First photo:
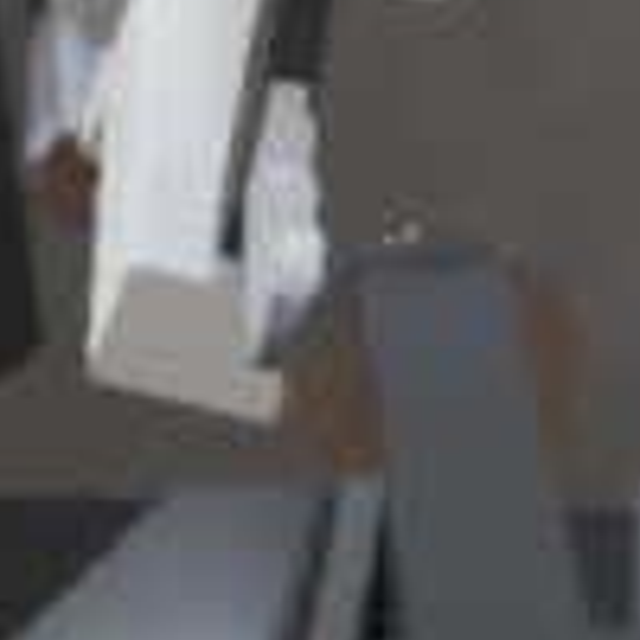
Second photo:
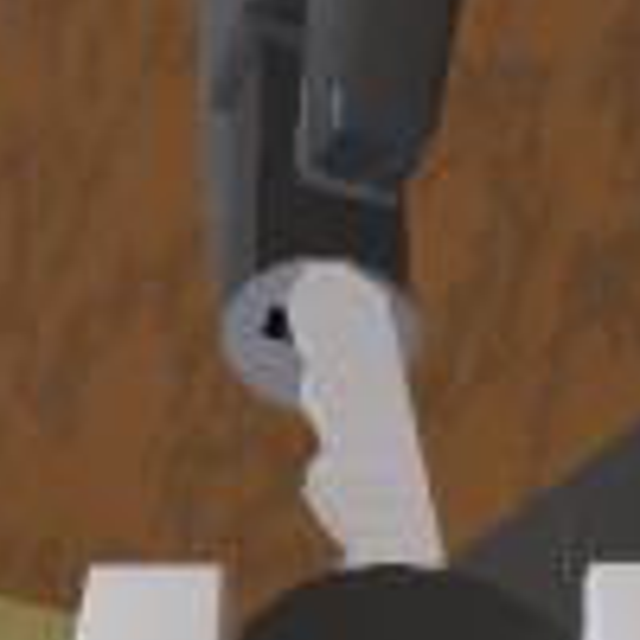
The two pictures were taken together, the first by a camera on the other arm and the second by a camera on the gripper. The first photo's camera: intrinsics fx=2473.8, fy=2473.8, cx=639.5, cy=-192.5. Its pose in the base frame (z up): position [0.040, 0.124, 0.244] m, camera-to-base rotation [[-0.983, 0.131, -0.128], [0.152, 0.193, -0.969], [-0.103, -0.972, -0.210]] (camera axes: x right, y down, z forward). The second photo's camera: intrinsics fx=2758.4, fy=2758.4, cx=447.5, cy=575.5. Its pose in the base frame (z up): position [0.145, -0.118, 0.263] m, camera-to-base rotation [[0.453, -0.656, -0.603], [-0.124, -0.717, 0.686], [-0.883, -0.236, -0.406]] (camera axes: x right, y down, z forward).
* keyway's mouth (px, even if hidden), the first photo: (433, 370)
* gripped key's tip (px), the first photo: (288, 320)
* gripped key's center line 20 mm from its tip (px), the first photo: (281, 179)
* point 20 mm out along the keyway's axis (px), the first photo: (402, 177)
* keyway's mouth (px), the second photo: (320, 335)
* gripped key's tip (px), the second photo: (323, 274)
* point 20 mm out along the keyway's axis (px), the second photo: (324, 537)
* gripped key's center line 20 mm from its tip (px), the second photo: (364, 486)
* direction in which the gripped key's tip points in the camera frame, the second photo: [-0.15, -0.72, 0.68]
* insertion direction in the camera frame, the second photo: [-0.04, -0.69, 0.72]
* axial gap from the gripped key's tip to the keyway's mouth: 0.002 m
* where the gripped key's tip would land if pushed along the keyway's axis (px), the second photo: (323, 258)
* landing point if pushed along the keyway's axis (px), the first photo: (289, 338)
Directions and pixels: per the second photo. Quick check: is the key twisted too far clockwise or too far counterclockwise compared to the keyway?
counterclockwise
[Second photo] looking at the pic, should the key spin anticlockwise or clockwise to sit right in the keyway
clockwise
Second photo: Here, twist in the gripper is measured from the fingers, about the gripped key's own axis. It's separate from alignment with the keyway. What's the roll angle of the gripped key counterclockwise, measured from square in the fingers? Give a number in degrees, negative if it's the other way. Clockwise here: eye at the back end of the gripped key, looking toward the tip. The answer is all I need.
-6.9
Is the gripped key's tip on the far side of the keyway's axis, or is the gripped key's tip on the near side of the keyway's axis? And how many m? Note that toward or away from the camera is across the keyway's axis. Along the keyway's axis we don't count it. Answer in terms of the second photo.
0.007 m to the near side
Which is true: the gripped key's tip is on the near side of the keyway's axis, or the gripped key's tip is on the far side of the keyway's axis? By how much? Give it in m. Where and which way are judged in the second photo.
0.007 m to the near side
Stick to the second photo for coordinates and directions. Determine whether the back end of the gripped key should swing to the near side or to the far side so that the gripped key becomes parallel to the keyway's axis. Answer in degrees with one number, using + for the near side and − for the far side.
2.6
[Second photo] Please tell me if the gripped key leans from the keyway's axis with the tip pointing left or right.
left
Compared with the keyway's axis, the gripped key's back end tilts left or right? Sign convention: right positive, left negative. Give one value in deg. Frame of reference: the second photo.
6.4
